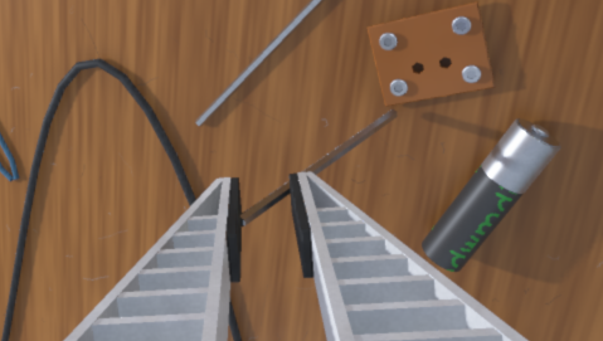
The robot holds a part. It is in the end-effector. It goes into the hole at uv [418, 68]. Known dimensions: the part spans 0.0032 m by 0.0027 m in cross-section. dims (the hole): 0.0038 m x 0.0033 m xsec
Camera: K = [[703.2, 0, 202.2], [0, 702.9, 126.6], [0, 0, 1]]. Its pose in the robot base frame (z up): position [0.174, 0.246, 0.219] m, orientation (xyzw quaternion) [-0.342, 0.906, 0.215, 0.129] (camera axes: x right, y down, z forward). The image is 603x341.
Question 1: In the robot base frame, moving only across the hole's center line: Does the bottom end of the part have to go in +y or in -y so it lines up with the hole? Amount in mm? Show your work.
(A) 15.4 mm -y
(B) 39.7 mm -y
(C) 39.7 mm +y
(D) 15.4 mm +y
Move right ≈ 0.5 mm, along [-0.95, -0.31, 0.00]
Move away from the camera ≈ -16.0 mm, along [-0.31, 0.95, 0.00]
y: 0.5 × -0.31 + -16.0 × 0.95 = -15.4 mm
=> A

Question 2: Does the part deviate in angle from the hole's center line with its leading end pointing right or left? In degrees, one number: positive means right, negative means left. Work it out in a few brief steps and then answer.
Leading end at (393, 113)
50 mm back along its center line: (302, 177)
If it were straight, that would be at (364, 170)
The difference has a component of 53.9 px left
At about 3.97 px/mm, that's 53.9 / 3.97 = 13.6 mm
Its back end leans asin(13.6 / 50) = 16° that way, so its leading end points right
=> 16

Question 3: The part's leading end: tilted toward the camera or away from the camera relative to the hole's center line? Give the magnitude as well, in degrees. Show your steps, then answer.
Leading end at (393, 113)
50 mm back along its center line: (302, 177)
If it were straight, that would be at (364, 170)
The difference has a component of 38.7 px away from the camera
At about 3.54 px/mm, that's 38.7 / 3.54 = 10.9 mm
Its back end leans asin(10.9 / 50) = 13° that way, so its leading end points toward the camera
=> 13° toward

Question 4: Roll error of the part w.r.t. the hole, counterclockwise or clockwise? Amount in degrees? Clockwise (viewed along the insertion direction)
Unclear from this view: probably between 30° clockwise and 1° clockwise. A closer look or another angle would help.

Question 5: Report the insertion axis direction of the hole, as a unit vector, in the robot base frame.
[0.00, 0.00, -1.00]

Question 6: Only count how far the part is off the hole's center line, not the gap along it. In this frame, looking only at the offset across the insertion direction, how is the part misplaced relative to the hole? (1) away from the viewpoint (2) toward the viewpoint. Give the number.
1

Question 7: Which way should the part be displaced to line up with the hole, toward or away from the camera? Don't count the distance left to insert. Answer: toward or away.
toward

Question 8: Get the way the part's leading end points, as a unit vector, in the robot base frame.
[-0.19, -0.29, -0.94]

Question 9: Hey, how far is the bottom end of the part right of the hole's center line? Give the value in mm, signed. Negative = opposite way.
-0.5

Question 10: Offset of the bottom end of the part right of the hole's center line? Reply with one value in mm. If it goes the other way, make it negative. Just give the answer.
-0.5
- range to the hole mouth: 22.3 cm
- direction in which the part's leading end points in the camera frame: [0.66, -0.35, 0.66]

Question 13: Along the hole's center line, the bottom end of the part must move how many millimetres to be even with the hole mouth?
Can't tell exactly from nearly end-on: roughly 0 to 14 mm. A look from the side would help.
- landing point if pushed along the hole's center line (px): (393, 113)
